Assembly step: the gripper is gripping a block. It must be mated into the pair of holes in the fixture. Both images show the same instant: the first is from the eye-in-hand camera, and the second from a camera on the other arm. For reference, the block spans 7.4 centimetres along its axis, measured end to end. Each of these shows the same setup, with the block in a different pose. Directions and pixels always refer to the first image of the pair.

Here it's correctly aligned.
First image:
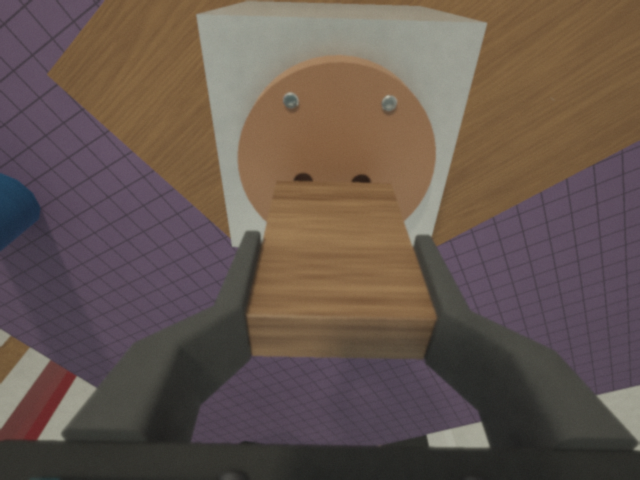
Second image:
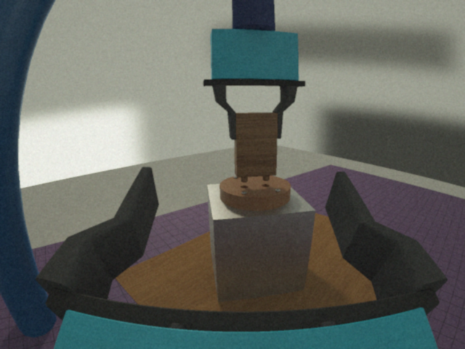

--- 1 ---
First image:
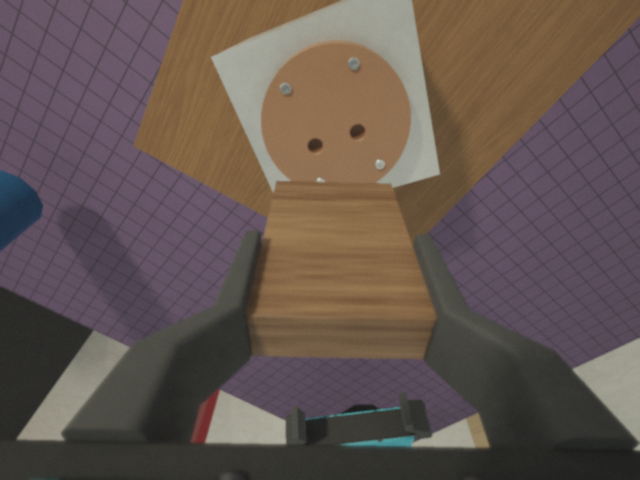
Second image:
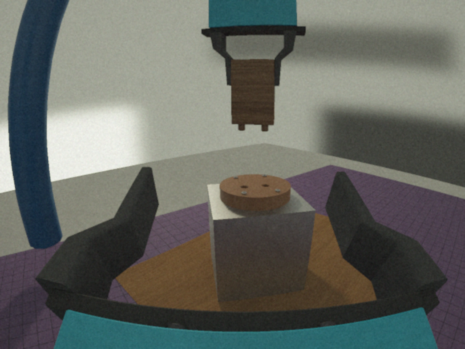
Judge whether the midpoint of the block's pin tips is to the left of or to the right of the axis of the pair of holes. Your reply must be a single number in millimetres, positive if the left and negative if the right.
2.5
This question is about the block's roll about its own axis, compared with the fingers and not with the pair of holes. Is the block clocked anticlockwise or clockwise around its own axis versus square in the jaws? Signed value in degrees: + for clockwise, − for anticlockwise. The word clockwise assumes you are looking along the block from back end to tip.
0.0
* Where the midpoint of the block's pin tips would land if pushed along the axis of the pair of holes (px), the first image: (331, 140)

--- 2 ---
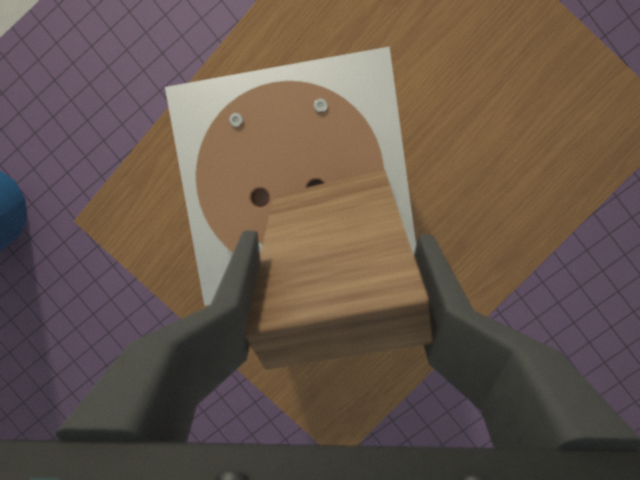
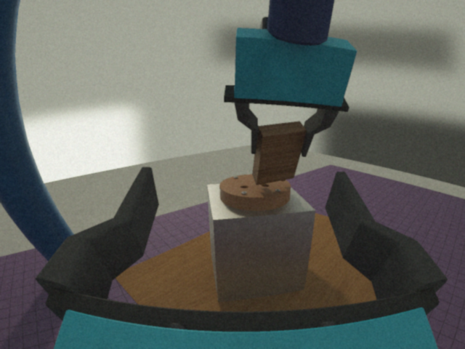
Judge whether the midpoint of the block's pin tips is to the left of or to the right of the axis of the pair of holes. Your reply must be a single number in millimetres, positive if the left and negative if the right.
-18.9
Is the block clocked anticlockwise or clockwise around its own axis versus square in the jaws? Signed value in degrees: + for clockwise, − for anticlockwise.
-16.8
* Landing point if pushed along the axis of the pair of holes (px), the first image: (332, 191)
